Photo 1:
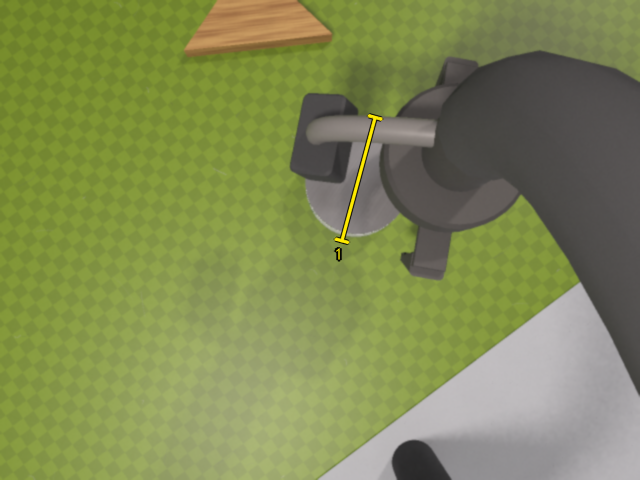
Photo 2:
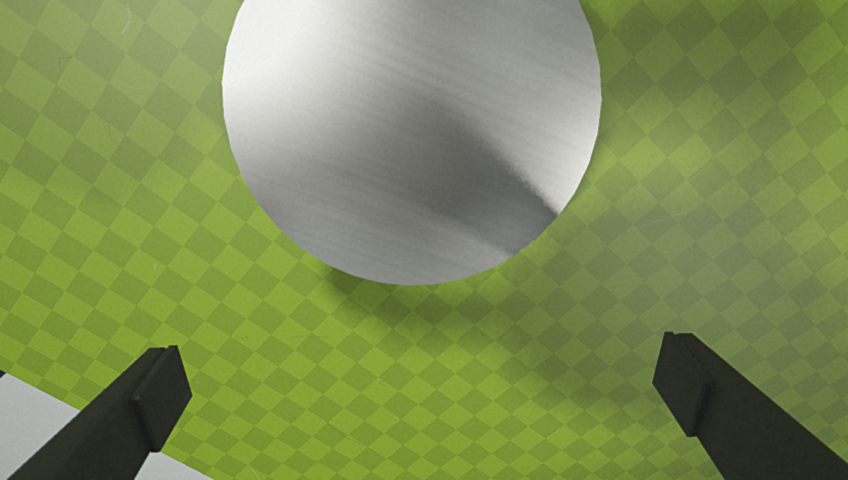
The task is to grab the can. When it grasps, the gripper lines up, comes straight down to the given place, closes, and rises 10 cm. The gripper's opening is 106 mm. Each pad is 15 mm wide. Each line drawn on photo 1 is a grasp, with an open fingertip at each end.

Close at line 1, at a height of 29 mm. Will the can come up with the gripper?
Yes

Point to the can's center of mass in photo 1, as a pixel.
(356, 185)
